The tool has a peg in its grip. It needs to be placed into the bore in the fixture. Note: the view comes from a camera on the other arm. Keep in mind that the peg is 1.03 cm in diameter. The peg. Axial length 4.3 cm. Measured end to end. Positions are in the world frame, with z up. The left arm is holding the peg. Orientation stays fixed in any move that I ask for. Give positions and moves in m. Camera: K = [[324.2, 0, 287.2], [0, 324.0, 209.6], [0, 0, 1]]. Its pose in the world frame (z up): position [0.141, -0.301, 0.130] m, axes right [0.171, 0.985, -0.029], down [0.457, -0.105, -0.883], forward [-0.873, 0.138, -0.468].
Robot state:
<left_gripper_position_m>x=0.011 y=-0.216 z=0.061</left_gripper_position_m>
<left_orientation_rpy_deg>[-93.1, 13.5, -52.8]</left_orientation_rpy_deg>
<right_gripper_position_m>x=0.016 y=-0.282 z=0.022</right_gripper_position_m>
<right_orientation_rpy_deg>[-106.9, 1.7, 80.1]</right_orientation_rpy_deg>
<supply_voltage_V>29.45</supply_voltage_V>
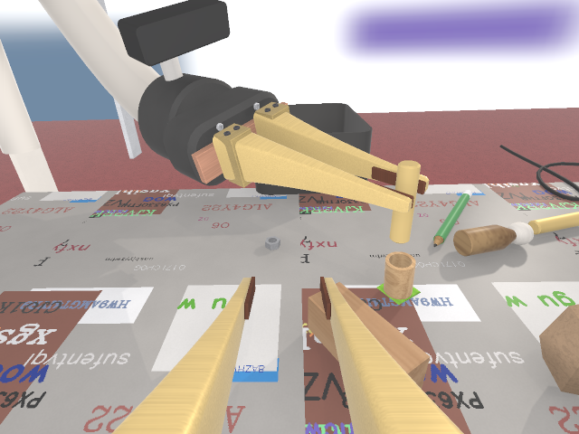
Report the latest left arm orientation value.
[-93.1, 13.5, -52.8]
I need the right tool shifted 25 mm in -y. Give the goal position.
x=0.016 y=-0.307 z=0.022
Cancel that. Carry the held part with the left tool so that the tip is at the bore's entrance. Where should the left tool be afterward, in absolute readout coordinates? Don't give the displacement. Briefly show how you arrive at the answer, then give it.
Now at x=0.011 y=-0.216 z=0.061
Move by x=0.004 y=0.000 z=-0.011
x: 0.011 + 0.004 = 0.015
y: -0.216 + 0.000 = -0.216
z: 0.061 - 0.011 = 0.050
Answer: x=0.015 y=-0.216 z=0.050
